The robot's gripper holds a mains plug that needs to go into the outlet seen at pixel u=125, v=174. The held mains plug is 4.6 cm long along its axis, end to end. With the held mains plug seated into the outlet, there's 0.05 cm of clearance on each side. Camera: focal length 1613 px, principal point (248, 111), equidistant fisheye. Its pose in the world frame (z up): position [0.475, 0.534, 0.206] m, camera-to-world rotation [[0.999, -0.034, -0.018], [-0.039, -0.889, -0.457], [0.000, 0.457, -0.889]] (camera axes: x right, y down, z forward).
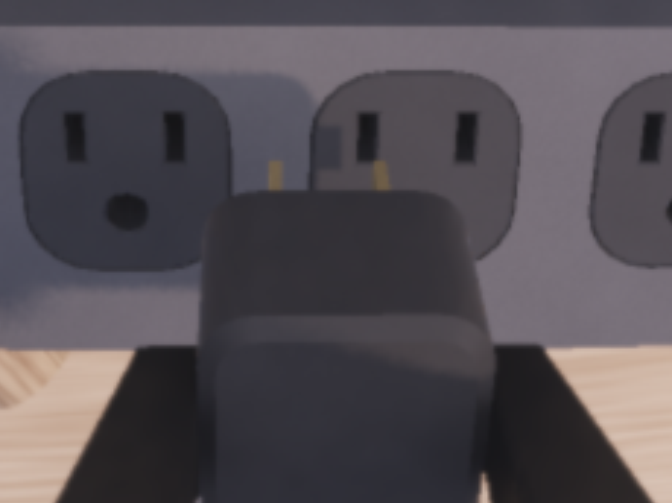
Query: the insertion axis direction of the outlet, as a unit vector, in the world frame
[0.00, 0.00, -1.00]
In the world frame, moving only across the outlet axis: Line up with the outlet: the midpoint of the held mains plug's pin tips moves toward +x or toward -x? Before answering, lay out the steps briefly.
Move to the right ≈ -25.4 mm, along [1.00, -0.07, 0.00]
Move away from the viewer ≈ -0.5 mm, along [-0.07, -1.00, 0.00]
x: -25.4 × 1.0 + -0.5 × -0.07 = -25.4 mm
Answer: -x
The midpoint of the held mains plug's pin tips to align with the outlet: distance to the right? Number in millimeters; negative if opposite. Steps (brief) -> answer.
Leading end at (325, 218), outlet at (125, 174)
Gap along the axis ≈ 8.9 mm
Pushed straight in, it lands at (323, 182)
Its miss has a component of 197.7 px to the right
Scale that way ≈ 7.77 px/mm
Offset = 197.7 / 7.77 = 25.4 mm
Answer: -25.4
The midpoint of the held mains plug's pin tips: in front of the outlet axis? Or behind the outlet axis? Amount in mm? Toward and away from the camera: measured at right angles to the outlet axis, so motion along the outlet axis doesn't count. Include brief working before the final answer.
Leading end at (325, 218), outlet at (125, 174)
Gap along the axis ≈ 8.9 mm
Pushed straight in, it lands at (323, 182)
Its miss has a component of 3.1 px away from the viewer
Scale that way ≈ 6.75 px/mm
Offset = 3.1 / 6.75 = 0.5 mm
Answer: behind, 0.5 mm
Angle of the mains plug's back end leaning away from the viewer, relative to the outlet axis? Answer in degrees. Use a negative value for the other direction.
0
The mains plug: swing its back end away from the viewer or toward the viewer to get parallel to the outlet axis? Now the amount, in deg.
0°
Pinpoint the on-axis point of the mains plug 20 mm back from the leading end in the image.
(333, 308)
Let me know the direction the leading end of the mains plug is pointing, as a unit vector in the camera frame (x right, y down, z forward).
[0.00, -0.46, 0.89]
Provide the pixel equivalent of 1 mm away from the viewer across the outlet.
6.8
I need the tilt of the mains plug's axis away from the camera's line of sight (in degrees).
31°
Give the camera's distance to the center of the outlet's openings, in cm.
20.8 cm
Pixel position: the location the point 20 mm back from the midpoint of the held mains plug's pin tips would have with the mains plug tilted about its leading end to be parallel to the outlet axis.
(333, 308)
